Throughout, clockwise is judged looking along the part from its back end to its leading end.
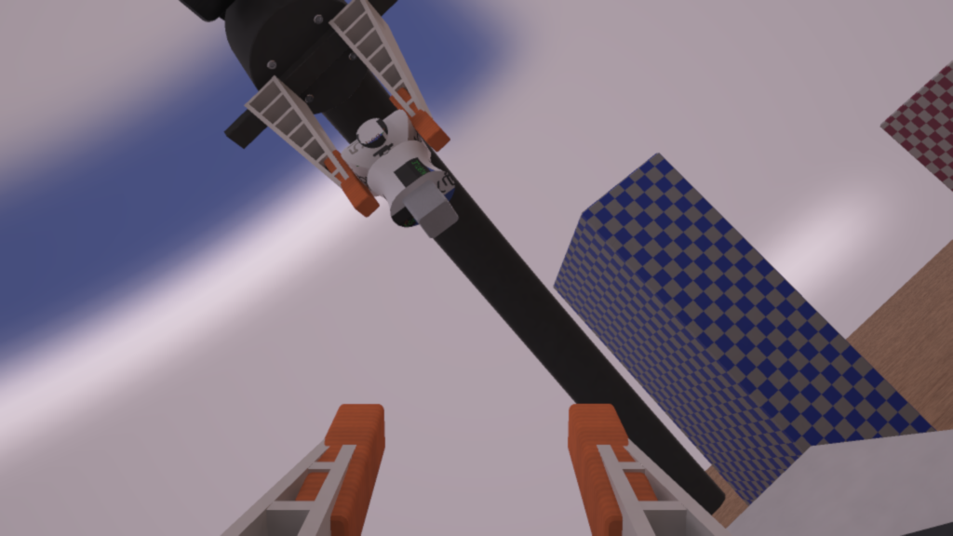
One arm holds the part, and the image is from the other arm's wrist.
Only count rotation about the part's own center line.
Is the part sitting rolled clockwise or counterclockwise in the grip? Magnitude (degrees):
9° counterclockwise
